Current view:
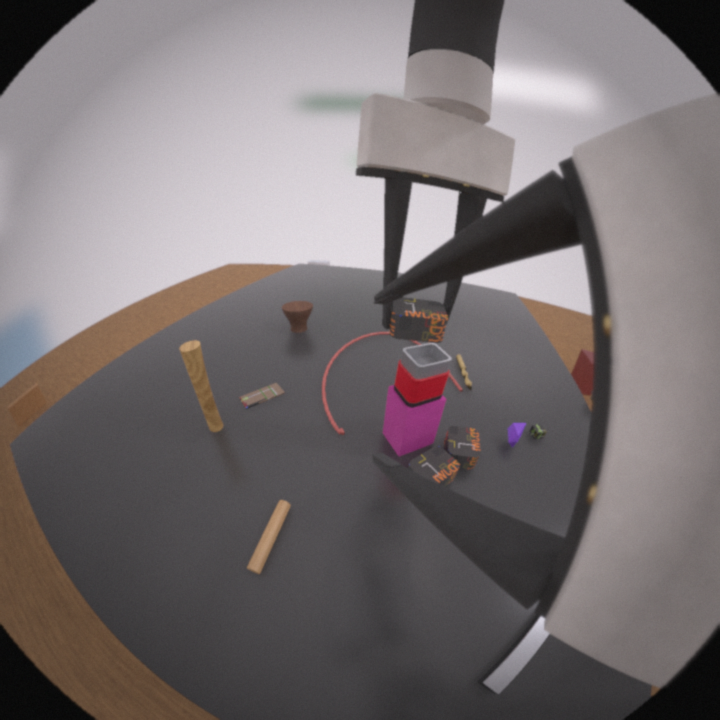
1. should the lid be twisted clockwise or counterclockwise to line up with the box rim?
counterclockwise
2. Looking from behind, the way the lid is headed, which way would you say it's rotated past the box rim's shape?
Clockwise.
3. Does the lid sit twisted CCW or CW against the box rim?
It sits twisted 30° CW.
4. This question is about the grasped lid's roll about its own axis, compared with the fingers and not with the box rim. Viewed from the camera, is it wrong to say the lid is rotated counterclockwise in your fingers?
Yes
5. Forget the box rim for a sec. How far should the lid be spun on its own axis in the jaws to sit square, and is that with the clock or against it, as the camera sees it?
22 degrees against the clock
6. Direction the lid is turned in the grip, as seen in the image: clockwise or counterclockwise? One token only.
clockwise
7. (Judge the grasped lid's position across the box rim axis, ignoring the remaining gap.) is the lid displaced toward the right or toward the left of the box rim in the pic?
toward the left
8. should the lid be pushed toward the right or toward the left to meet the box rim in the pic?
toward the right
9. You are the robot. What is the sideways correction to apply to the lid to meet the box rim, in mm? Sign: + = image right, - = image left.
+14.9 mm
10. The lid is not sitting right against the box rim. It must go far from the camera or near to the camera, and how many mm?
Far from the camera, by 6.9 mm.
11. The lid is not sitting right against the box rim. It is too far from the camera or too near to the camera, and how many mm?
Too near to the camera, by 6.9 mm.
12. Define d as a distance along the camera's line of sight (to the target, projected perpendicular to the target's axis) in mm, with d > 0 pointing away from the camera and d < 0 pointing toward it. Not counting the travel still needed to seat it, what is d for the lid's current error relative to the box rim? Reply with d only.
-6.9
